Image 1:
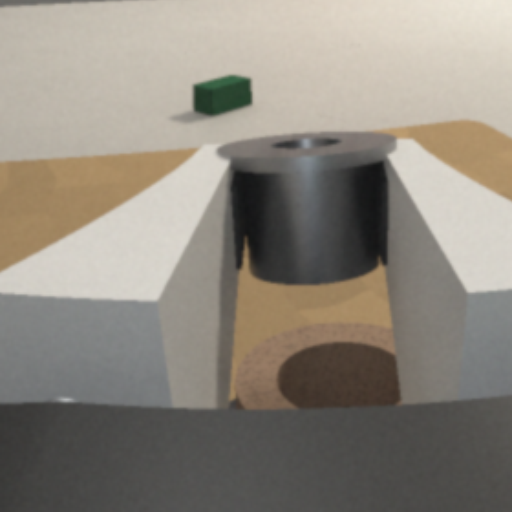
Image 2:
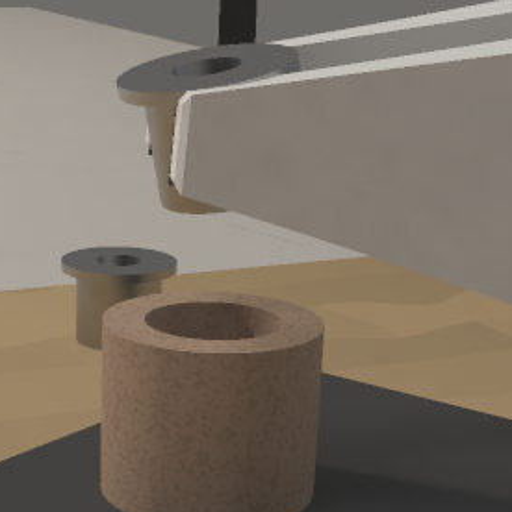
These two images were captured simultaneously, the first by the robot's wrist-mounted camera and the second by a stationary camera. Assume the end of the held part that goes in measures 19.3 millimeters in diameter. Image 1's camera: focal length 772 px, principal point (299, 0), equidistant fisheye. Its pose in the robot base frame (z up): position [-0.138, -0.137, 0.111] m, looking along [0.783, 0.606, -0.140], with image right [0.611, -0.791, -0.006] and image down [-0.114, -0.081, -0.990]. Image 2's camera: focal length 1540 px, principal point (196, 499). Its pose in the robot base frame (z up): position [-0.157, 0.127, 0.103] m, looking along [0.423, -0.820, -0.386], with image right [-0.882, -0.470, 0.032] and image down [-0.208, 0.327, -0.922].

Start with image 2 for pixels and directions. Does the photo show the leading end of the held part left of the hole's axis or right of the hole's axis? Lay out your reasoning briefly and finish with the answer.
Bottom at (225, 192), hole at (213, 320)
Gap along the axis ≈ 21.0 mm
Pushed straight in, it lands at (219, 328)
Its miss has a component of 6.9 px right
Scale that way ≈ 6.5 px/mm
Offset = 6.9 / 6.5 = 1.1 mm
=> Right
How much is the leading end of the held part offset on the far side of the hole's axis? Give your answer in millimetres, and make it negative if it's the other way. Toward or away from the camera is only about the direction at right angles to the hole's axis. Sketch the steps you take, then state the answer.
Image 2: bottom at (225, 192), hole at (213, 320)
Image 1: bottom at (314, 265), hole at (344, 377)
Let g be the gap along the axis, d the offset away from image 2's camera, and s the offset to the right in image 2
s ≈ 1.1 mm
In image 2 it looks 18.9 mm out along the axis: 0.96 g + 0.28 d = 18.9
In image 1 it looks -4.7 mm across the axis (right is positive): 0.99 d - 0.13 s = -4.7
Solving: g = 21.0 mm, d = -4.6 mm
=> -4.6
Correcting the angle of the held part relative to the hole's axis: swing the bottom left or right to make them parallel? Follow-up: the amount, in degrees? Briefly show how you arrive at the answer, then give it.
Bottom at (225, 192)
10 mm back along its center line: (215, 125)
If it were straight, that would be at (227, 123)
The difference has a component of 12.4 px left
At about 6.92 px/mm, that's 12.4 / 6.92 = 1.8 mm
Its top leans asin(1.8 / 10) = 10° that way, so its bottom points right
=> Left, 10 degrees
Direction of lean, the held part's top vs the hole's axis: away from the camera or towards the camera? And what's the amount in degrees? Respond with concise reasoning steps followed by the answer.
If it were straight, the held part would be seen about 79° from end-on
It's seen about 73° from end-on
Its top leans 79 - 73 = 6° towards the camera, so its bottom points away from the camera
=> Towards, 6 degrees
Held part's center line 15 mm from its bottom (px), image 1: (307, 166)
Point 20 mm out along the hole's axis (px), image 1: (346, 270)
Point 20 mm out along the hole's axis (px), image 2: (218, 192)
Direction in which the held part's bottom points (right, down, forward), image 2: [0.15, 0.87, 0.47]
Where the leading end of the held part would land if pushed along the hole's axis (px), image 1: (314, 378)
